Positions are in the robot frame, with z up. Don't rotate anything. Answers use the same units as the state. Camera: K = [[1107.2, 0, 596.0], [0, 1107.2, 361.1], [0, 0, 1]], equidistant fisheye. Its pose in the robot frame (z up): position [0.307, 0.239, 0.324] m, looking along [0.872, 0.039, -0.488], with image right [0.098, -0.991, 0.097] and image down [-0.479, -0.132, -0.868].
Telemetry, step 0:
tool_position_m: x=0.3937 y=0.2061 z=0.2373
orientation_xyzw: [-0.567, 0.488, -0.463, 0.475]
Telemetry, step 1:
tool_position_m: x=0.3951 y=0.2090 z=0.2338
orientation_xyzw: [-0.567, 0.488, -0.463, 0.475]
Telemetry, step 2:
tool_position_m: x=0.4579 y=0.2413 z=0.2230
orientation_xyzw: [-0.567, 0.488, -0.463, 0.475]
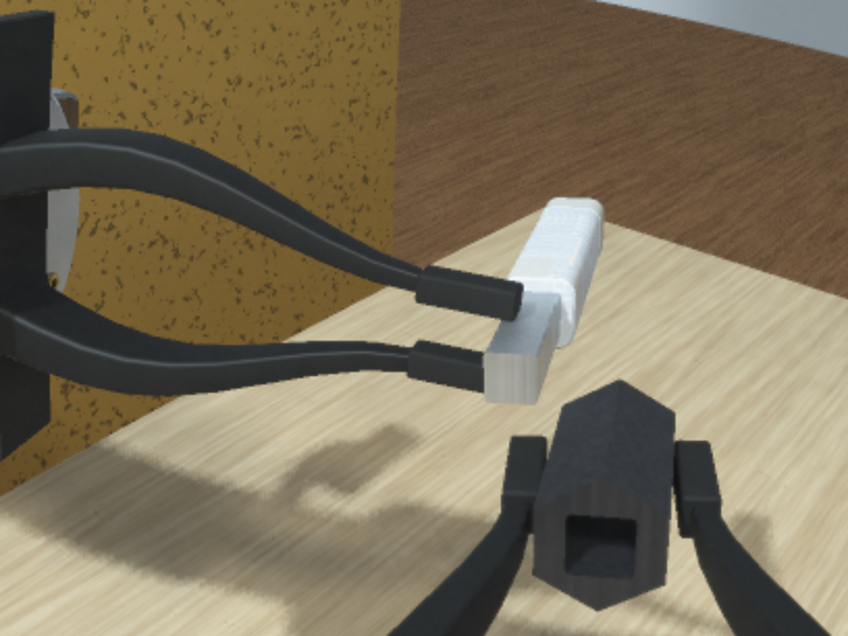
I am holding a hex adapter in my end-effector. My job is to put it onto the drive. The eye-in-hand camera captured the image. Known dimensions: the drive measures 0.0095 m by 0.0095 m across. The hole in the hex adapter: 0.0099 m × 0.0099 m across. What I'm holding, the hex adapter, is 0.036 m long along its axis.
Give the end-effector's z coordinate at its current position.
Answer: 0.2230
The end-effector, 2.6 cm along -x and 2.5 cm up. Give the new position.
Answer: x=0.4319 y=0.2413 z=0.2480
